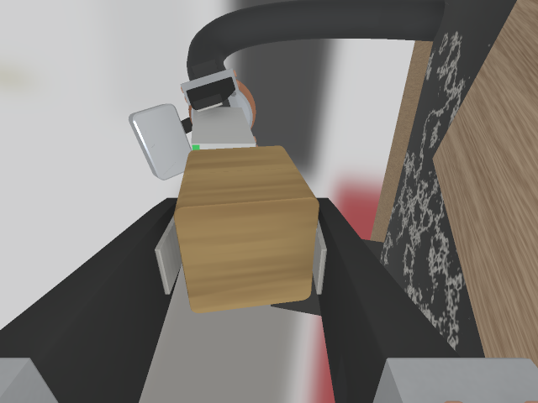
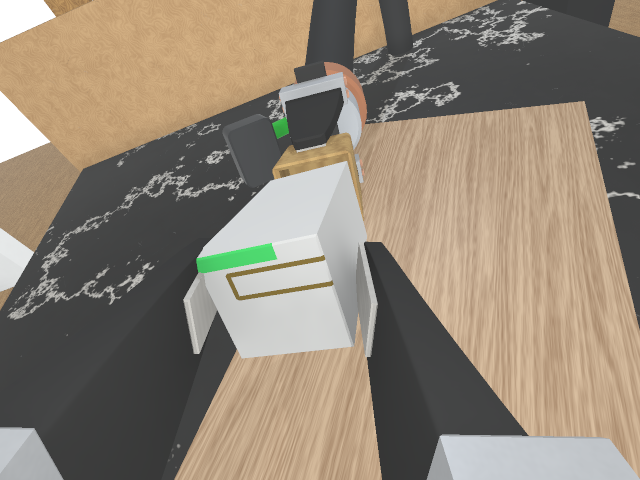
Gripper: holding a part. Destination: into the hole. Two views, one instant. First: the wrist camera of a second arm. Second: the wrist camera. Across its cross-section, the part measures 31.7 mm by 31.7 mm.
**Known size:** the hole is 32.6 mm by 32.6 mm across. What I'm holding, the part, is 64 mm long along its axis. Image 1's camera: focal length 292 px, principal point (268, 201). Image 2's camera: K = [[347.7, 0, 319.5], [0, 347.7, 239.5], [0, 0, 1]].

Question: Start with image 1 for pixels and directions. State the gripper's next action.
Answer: Tilt the part's back end 5° away from the camera, pivoting on its tip. Roll it 4° clockwise, as seen from its back end. Move the part 6 mm right and 4 mm towards the camera. Then push it straight in.
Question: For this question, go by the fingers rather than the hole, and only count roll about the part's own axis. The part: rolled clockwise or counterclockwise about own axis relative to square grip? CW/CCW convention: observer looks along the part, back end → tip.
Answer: Counterclockwise
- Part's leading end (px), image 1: (224, 172)
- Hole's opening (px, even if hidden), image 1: (239, 191)
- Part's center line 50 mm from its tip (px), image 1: (219, 137)
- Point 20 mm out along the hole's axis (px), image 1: (236, 172)
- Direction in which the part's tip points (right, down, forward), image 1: [0.19, 0.55, -0.81]
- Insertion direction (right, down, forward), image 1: [0.16, 0.47, -0.87]
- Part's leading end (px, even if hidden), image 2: (319, 208)
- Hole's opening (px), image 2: (319, 196)
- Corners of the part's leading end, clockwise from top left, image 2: (272, 181), (346, 162), (365, 234), (296, 248)
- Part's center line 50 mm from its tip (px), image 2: (288, 273)
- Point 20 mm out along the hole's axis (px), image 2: (315, 212)
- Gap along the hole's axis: 31 mm
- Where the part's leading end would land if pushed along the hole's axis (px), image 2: (324, 183)
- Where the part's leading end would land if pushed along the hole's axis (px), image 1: (226, 200)
